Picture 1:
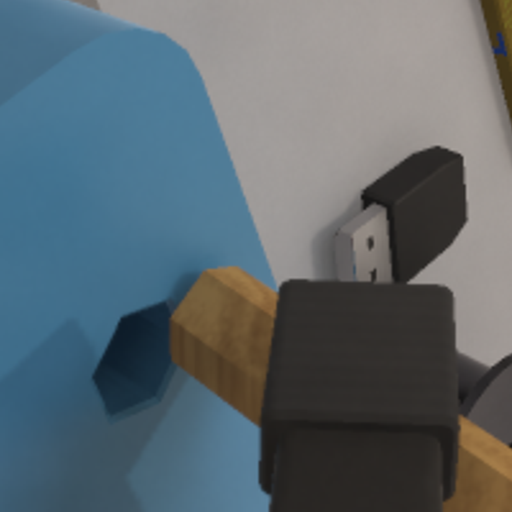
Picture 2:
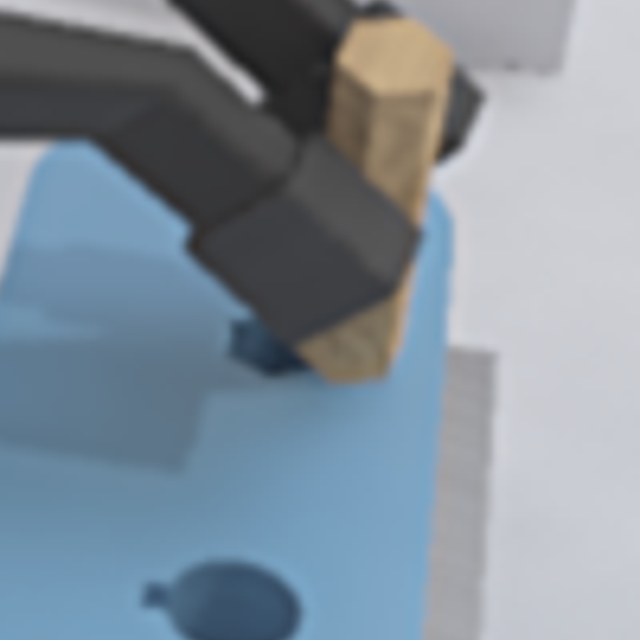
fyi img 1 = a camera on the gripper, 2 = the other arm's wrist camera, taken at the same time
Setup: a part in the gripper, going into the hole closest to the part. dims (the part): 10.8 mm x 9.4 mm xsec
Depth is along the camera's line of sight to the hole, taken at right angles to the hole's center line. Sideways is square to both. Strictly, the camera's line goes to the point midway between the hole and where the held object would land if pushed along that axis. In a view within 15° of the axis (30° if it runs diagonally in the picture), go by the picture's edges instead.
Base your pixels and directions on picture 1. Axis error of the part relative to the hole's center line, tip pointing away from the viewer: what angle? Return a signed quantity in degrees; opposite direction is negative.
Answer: -9
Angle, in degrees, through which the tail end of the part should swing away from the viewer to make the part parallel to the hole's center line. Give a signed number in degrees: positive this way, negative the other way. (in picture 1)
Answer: -9
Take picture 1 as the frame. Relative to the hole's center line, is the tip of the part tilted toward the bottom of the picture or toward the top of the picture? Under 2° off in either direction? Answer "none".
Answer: Up
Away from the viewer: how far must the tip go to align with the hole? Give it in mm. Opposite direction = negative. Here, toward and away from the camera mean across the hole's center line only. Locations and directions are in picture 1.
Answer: -3.7
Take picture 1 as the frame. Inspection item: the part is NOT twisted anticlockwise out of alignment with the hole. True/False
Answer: True
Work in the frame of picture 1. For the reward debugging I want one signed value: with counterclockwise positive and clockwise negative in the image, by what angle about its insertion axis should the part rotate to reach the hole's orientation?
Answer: 13°
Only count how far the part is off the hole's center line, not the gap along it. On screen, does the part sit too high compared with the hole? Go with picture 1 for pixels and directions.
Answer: Yes
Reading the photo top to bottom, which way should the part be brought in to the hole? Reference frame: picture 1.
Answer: Toward the bottom
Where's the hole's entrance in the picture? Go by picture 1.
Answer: (141, 359)
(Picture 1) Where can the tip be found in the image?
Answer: (204, 311)
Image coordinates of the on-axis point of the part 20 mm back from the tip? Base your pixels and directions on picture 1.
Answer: (351, 416)
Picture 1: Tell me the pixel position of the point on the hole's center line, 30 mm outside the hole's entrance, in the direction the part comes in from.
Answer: (363, 503)
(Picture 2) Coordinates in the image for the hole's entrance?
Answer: (275, 340)
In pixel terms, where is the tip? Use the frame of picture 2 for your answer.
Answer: (350, 347)
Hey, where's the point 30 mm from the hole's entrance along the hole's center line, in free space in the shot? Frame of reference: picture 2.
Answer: (308, 99)
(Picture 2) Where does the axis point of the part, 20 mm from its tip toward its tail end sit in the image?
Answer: (371, 212)
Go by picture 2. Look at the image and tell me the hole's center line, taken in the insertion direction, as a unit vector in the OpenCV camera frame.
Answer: [-0.06, 0.80, 0.60]
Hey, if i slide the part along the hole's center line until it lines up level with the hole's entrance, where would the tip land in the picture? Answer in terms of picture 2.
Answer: (349, 355)
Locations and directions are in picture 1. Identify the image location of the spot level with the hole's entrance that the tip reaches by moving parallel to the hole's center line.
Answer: (197, 308)
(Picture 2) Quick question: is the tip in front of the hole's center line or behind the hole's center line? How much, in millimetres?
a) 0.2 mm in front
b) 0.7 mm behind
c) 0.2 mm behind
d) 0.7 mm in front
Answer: d
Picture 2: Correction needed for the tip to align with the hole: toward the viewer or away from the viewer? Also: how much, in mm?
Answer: 0.7 mm away
